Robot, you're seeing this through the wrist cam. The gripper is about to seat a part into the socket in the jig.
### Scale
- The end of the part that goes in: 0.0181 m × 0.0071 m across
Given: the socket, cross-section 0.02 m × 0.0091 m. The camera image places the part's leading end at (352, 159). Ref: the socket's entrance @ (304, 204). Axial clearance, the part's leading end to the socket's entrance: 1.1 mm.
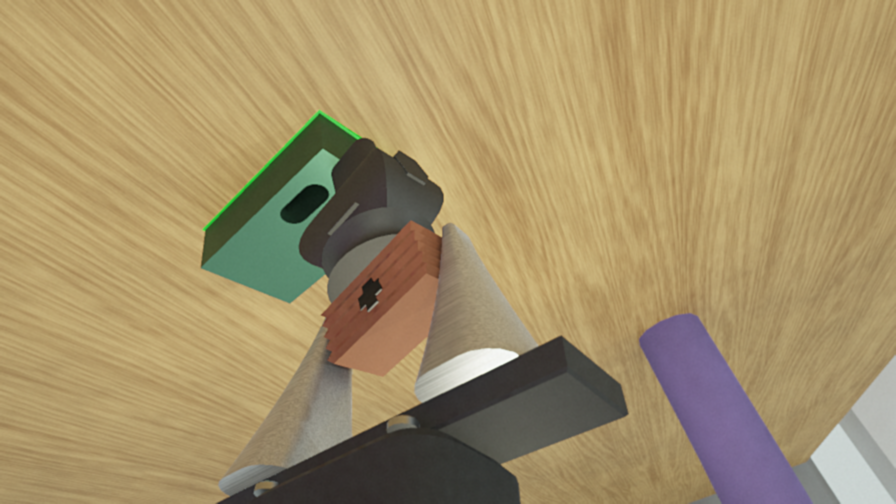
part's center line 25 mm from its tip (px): (367, 209)
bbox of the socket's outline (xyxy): [280, 184, 329, 223]
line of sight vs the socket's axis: 43°
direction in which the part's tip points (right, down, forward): [-0.28, -0.67, 0.69]
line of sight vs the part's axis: 35°
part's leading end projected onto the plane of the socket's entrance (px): (352, 157)
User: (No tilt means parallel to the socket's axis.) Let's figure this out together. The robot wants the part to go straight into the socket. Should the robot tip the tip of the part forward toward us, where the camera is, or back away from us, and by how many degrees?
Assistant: Forward toward us, 5 degrees.
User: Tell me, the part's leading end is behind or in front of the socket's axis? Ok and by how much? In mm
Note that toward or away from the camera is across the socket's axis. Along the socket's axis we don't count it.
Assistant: in front, 18.3 mm
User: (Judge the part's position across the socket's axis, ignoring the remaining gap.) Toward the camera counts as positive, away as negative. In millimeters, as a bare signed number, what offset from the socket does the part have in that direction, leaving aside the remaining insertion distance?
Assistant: 18.3
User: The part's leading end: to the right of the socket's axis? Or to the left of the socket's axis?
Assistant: right
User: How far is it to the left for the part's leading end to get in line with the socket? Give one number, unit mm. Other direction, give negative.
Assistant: 16.2
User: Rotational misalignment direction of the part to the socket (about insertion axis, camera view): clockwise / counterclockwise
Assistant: counterclockwise
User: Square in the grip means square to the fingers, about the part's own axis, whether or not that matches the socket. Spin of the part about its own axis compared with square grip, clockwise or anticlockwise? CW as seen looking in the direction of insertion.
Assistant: anticlockwise
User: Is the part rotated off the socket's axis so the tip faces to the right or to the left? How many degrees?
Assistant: left, 5°
